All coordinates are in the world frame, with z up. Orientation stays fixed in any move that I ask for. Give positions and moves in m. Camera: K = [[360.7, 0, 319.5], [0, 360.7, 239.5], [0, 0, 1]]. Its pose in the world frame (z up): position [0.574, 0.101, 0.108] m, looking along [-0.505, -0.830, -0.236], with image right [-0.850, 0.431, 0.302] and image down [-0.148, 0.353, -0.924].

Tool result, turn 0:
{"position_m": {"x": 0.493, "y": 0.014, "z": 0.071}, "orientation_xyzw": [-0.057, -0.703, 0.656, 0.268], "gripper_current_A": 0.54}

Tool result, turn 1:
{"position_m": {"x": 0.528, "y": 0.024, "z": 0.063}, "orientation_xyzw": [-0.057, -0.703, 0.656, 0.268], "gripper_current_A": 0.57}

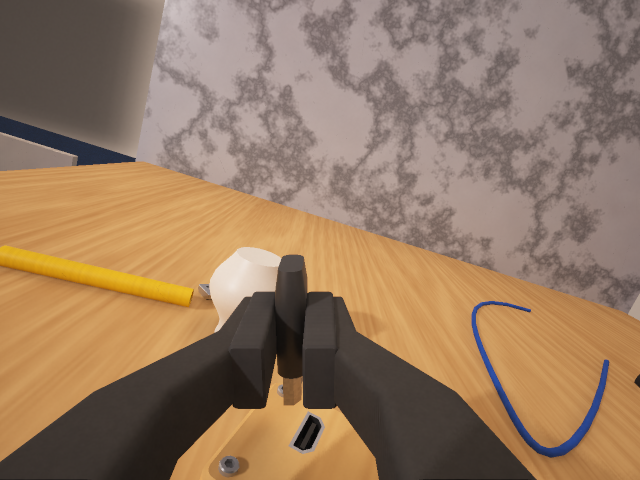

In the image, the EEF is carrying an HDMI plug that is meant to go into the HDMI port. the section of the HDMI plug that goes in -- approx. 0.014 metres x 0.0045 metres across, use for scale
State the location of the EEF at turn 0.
{"x": 0.493, "y": 0.014, "z": 0.071}
